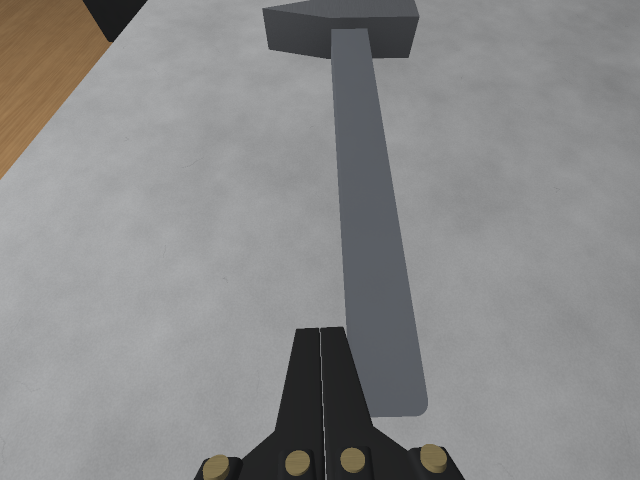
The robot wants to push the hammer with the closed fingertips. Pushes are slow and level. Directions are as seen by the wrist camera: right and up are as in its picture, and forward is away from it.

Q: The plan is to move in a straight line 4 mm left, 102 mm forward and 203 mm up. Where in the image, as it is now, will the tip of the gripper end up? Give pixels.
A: (314, 25)

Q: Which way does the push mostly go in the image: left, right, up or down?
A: up

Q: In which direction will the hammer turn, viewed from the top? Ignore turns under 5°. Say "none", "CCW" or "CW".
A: CW
